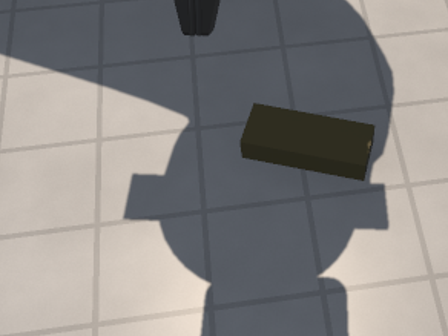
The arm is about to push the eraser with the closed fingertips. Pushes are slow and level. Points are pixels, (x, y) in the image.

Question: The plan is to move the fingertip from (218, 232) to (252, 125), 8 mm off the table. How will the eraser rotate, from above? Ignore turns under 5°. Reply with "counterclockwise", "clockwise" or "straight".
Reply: clockwise
